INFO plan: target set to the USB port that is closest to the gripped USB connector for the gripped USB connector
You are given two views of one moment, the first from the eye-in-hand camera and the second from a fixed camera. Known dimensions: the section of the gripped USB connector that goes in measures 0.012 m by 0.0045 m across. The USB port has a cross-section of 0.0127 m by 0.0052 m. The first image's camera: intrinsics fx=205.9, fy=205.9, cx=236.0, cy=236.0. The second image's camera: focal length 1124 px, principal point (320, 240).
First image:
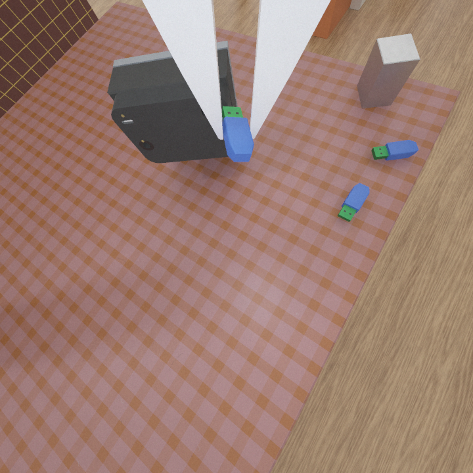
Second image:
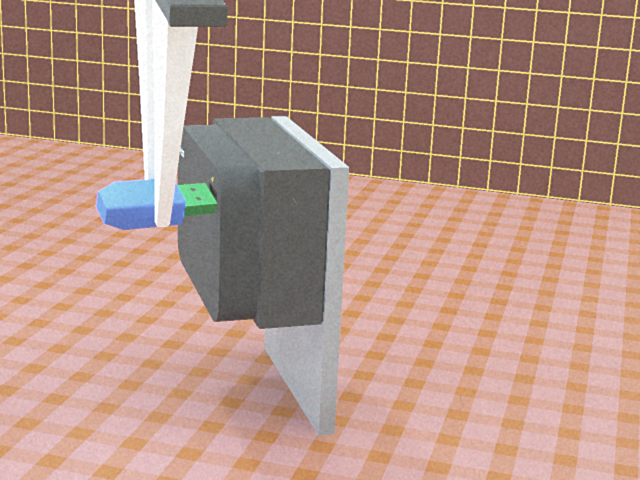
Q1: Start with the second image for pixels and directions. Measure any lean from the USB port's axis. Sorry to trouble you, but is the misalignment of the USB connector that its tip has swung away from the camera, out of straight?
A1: Yes
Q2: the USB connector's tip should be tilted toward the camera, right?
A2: yes
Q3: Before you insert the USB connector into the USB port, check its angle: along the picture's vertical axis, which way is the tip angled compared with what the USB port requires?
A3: Up
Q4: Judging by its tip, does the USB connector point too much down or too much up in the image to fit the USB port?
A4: up
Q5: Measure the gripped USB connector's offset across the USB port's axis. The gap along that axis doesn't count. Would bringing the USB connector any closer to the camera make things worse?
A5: Yes
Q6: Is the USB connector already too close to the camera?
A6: Yes
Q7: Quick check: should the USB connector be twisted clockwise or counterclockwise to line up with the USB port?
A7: counterclockwise
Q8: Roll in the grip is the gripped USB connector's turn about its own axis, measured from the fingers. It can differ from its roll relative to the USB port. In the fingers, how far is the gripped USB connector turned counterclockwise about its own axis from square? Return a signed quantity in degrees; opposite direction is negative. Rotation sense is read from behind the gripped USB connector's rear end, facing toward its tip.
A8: -12
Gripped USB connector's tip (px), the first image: (231, 109)
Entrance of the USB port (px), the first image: (211, 111)
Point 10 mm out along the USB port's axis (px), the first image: (210, 123)
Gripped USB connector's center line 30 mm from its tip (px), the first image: (239, 146)
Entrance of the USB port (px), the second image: (213, 194)
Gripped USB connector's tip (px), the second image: (210, 198)
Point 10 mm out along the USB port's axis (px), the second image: (185, 195)
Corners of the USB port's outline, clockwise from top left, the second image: (209, 182), (216, 192), (216, 206), (209, 196)
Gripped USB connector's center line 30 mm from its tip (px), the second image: (126, 205)
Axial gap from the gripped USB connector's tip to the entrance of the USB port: 4.0 mm
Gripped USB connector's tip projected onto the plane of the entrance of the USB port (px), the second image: (221, 197)
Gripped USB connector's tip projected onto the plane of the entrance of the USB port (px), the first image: (231, 104)
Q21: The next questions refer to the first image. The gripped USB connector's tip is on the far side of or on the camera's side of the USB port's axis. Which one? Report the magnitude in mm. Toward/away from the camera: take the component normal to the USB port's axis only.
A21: Camera's side, 6.2 mm
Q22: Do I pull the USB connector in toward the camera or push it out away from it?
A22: Push it out away from the camera, 6.2 mm.
